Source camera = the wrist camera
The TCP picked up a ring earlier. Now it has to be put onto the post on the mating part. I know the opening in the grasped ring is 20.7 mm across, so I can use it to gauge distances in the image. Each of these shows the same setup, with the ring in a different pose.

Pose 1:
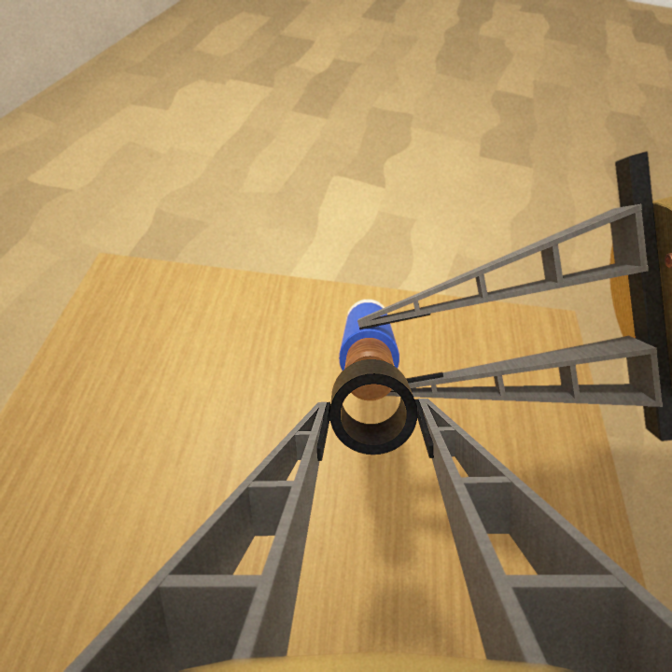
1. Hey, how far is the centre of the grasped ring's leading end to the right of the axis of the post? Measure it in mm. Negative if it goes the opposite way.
0.1
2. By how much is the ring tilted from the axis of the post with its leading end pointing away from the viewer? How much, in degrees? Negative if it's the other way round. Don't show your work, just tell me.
0
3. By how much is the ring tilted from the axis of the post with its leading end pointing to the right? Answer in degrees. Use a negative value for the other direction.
-2
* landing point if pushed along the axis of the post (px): (370, 383)

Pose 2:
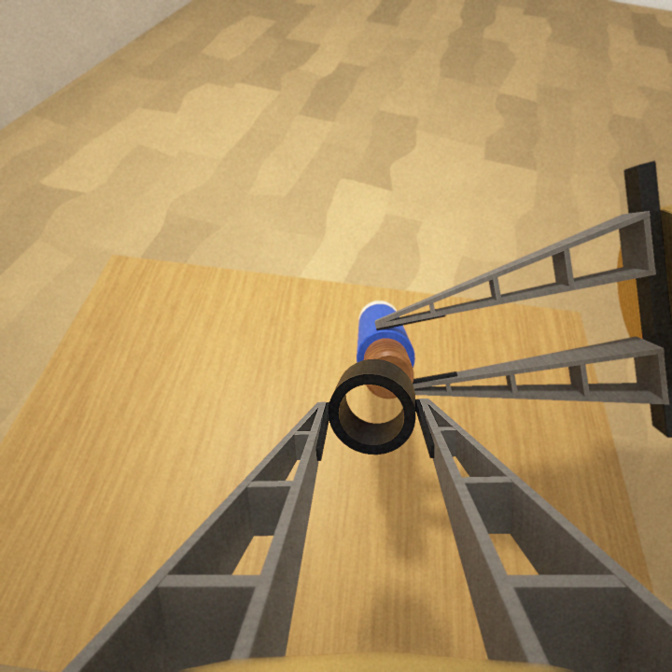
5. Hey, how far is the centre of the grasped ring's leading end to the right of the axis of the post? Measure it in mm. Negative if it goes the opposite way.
-5.9
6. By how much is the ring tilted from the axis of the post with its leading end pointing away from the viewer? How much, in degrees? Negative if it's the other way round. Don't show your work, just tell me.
-1
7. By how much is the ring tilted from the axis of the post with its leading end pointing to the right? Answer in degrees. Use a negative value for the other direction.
7
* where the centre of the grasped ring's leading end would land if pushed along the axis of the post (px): (373, 377)
